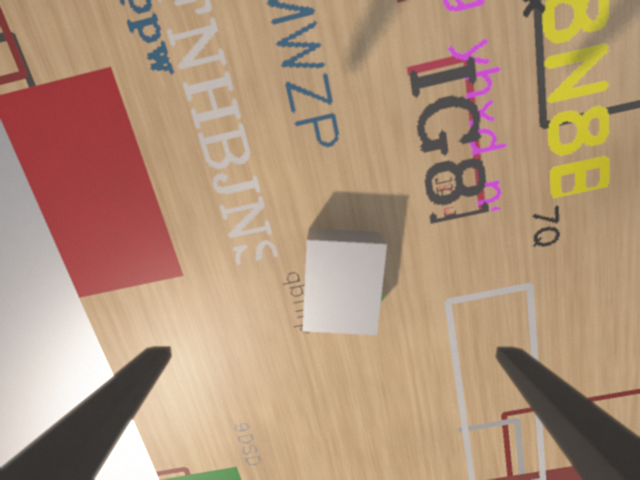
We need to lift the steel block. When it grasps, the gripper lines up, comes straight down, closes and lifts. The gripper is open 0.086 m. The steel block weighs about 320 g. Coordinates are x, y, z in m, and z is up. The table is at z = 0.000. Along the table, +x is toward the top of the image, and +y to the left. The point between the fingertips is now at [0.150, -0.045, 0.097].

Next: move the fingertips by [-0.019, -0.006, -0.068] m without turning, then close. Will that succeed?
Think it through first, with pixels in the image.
Open fingertips: [250, 303] and [434, 304]
Their height above the table: 0.029 m
Way in: clear.
Between the pads: nothing. They close 0.006 m short of it.
Answer: No
